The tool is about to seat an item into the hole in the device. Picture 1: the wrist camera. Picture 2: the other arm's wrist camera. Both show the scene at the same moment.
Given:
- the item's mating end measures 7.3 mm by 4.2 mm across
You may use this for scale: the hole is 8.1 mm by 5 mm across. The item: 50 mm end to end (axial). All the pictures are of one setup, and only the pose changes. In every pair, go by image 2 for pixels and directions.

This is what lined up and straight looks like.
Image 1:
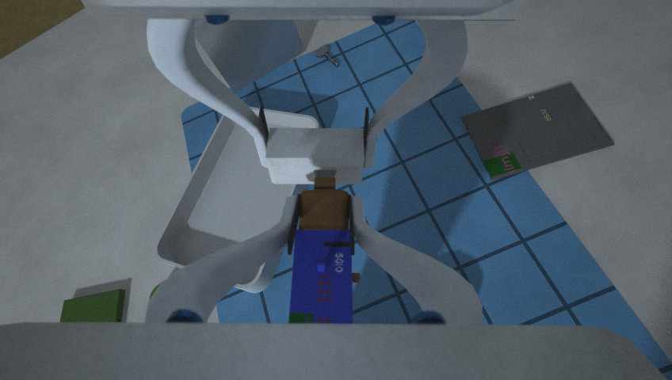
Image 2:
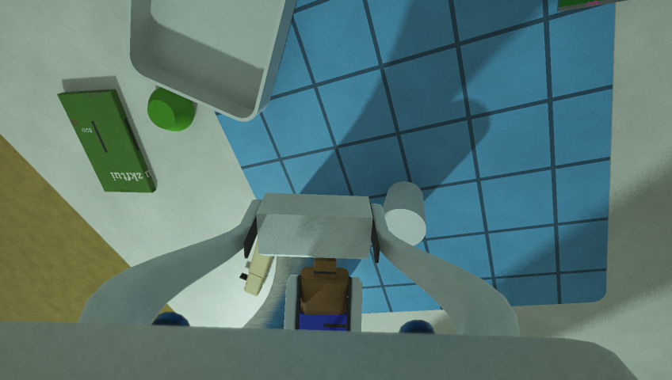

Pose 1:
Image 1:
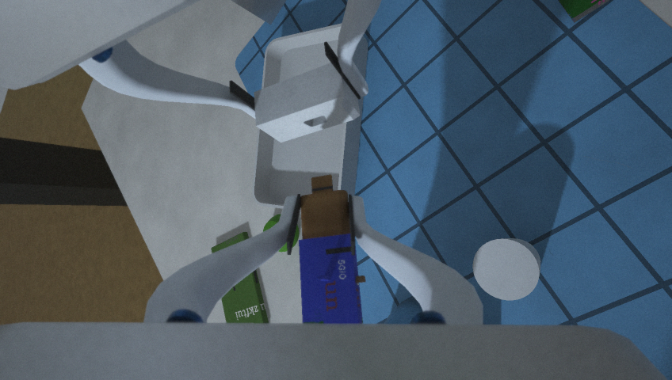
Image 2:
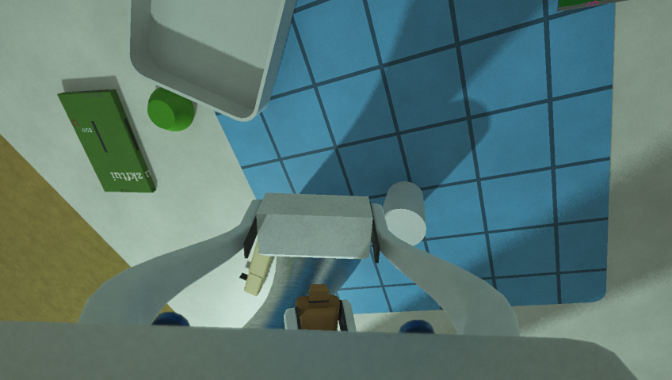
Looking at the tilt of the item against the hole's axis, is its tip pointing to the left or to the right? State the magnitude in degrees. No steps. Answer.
Right, 2°
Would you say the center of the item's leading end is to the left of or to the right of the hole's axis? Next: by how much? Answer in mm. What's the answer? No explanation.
Left, 1.9 mm
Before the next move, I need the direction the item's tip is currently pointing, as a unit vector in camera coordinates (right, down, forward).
[0.08, -0.92, -0.38]

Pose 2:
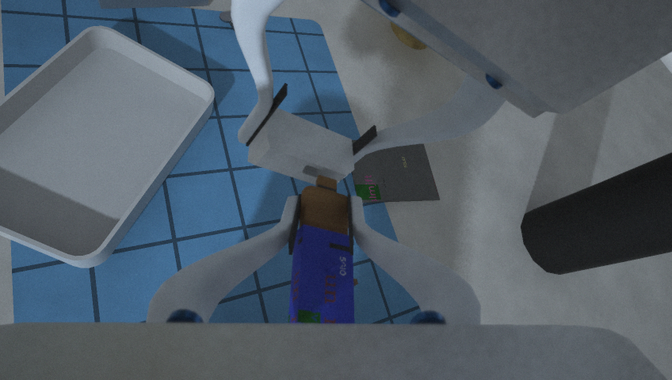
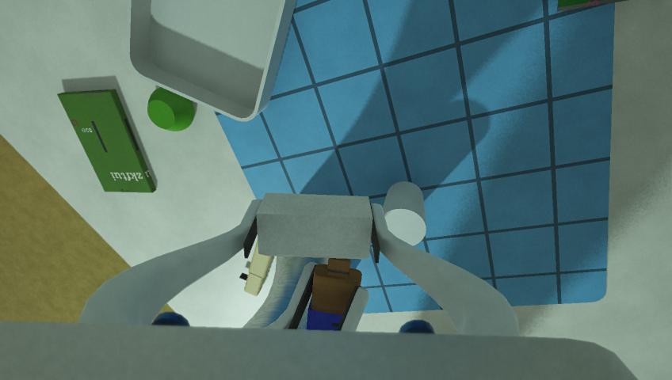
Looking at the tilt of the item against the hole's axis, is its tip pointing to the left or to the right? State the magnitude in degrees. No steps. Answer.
Right, 3°
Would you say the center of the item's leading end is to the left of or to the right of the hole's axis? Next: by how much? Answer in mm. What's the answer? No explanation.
Right, 4.9 mm
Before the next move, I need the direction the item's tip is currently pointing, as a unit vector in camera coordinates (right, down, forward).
[0.10, -0.91, -0.40]

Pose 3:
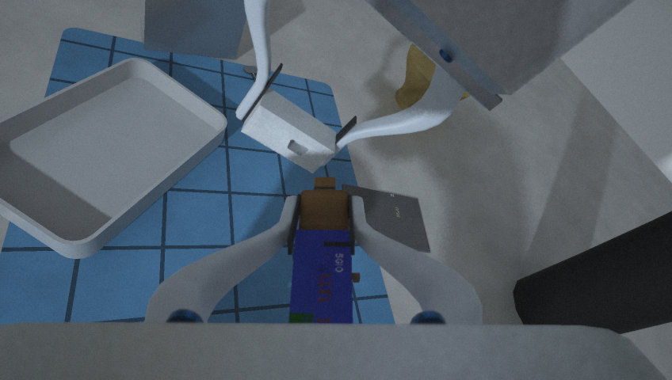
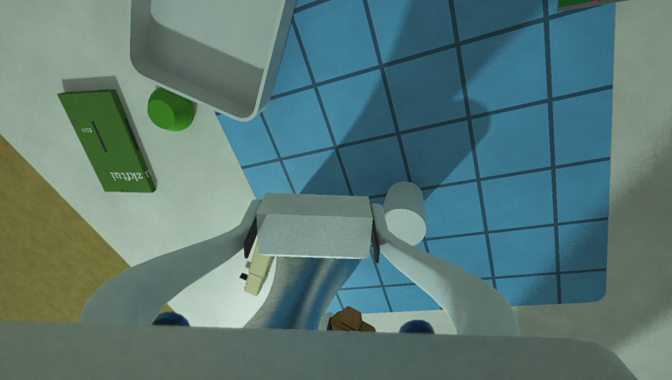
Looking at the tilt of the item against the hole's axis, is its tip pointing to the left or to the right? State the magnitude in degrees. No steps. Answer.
Left, 8°
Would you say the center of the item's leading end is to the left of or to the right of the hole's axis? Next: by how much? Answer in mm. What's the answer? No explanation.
Right, 9.5 mm
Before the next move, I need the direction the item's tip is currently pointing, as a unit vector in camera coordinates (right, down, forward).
[-0.11, -0.85, -0.52]
